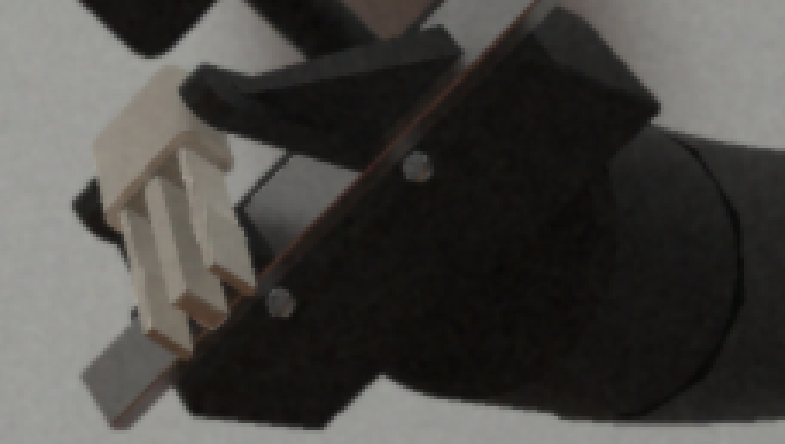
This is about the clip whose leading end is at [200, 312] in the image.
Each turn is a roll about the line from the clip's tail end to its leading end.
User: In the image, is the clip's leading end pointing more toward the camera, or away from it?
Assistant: Toward
